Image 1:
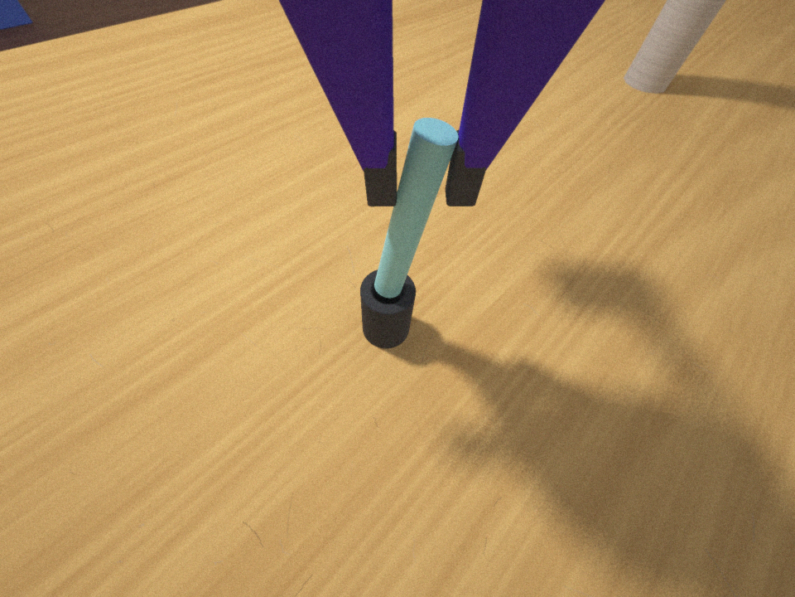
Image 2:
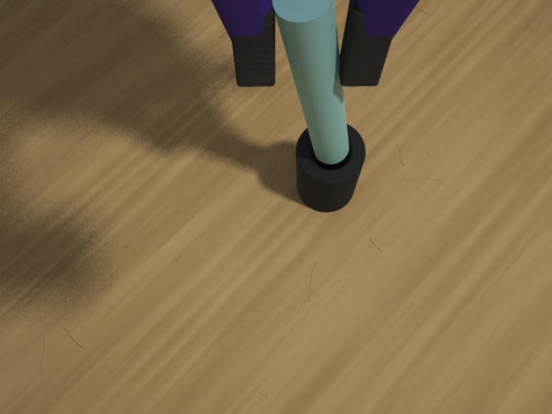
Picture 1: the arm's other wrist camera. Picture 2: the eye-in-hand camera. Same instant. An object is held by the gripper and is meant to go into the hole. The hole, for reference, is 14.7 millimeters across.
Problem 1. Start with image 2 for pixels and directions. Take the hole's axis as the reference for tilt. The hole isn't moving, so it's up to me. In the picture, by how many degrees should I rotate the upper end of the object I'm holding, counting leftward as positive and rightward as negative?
-8°
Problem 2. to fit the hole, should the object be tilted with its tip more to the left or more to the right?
left
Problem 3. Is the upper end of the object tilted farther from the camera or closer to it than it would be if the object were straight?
closer
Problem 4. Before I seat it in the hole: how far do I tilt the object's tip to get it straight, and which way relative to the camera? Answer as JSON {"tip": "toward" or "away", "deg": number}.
{"tip": "toward", "deg": 2}
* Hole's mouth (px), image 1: [388, 289]
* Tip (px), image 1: [388, 286]
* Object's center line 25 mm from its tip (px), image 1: [399, 250]
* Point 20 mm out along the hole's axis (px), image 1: [389, 262]
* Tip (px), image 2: [331, 148]
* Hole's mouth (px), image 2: [330, 150]
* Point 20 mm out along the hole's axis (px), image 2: [334, 124]
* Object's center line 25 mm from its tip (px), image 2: [324, 114]
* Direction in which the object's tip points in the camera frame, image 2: [0.20, 0.29, 0.94]
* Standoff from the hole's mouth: 0.003 m
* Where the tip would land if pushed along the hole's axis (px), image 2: [330, 151]
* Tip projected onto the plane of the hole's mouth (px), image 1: [387, 289]
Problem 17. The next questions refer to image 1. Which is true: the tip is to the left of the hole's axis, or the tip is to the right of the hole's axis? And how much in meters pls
0.000 m
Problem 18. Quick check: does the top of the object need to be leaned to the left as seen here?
Yes.
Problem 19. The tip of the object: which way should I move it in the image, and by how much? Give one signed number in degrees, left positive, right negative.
-8°
